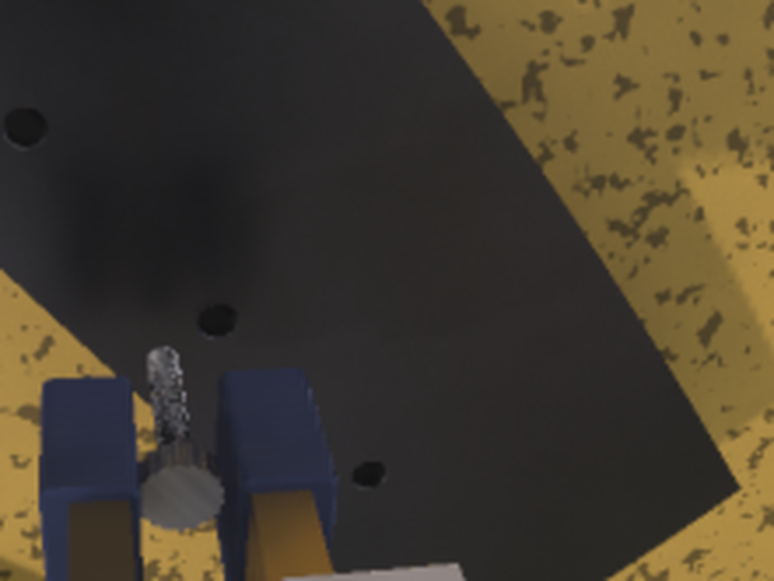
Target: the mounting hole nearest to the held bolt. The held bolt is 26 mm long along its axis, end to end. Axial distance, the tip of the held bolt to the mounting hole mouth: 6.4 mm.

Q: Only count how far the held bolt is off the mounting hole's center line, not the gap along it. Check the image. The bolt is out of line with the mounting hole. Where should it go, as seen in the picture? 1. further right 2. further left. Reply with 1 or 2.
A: 1
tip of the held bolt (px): (162, 359)
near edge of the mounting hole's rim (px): (215, 306)
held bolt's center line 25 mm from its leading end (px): (179, 490)
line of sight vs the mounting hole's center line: 33.4°
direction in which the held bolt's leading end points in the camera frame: [-0.05, -0.49, 0.87]
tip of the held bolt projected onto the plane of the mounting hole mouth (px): (159, 331)
